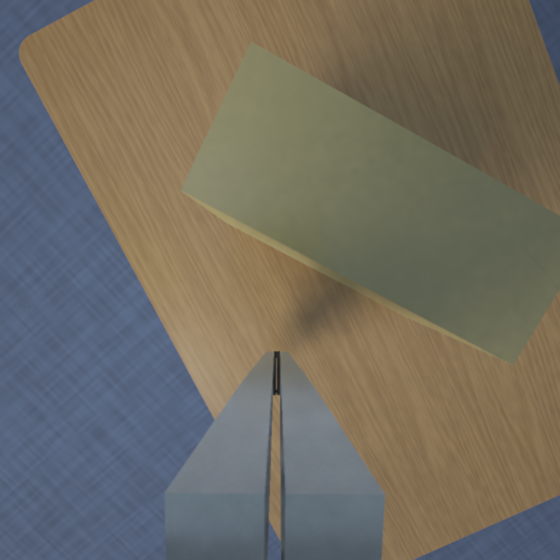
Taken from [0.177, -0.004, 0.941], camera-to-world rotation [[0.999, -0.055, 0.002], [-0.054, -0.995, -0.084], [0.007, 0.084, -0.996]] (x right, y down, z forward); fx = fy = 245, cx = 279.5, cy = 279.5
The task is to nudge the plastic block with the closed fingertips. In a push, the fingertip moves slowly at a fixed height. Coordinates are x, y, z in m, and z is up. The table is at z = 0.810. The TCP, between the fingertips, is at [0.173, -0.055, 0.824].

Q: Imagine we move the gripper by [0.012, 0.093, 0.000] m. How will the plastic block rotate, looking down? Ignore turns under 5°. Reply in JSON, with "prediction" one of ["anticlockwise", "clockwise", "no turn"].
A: {"prediction": "clockwise"}
